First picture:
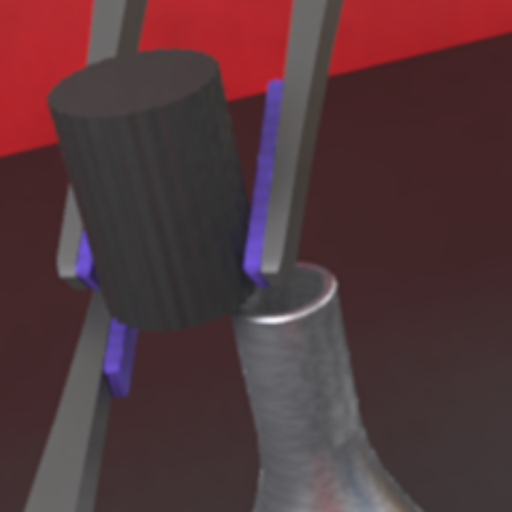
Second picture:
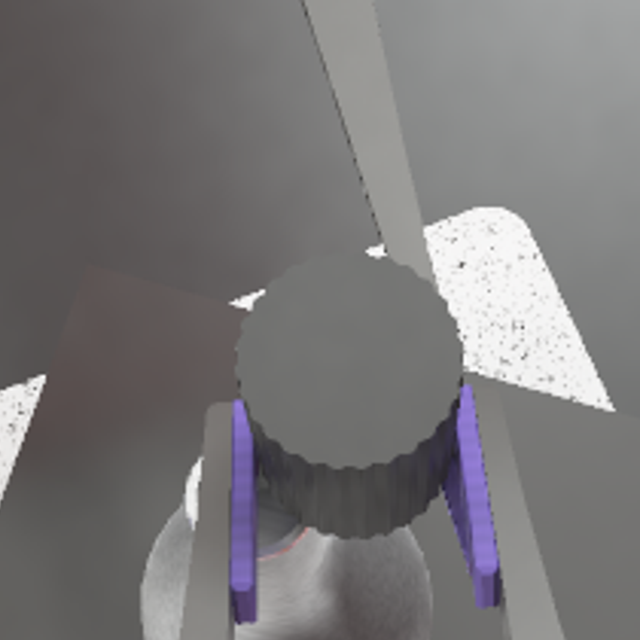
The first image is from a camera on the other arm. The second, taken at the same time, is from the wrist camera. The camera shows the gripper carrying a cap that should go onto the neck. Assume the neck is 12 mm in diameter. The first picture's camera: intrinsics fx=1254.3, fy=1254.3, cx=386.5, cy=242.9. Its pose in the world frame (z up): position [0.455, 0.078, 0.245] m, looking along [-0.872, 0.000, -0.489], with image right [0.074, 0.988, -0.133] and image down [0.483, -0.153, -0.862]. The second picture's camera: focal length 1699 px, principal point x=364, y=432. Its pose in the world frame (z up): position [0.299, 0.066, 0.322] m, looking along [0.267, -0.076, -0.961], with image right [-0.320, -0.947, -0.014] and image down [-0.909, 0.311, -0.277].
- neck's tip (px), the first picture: x=281, y=289
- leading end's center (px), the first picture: x=185, y=286
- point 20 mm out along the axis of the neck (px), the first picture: x=246, y=122
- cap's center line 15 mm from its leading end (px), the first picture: x=153, y=161
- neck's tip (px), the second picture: x=251, y=494
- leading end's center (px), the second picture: x=355, y=445
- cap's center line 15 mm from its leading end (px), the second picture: x=352, y=394
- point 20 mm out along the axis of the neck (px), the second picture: x=231, y=432
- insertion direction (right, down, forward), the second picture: [0.01, 0.28, 0.96]
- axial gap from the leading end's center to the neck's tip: 2.6 mm
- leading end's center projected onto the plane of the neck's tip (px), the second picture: x=356, y=452
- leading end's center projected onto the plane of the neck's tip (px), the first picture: x=190, y=306
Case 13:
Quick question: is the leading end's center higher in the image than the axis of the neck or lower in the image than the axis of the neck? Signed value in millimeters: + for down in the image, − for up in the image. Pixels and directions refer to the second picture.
-3.8
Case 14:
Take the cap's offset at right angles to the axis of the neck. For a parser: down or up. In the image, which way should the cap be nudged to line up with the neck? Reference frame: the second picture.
down
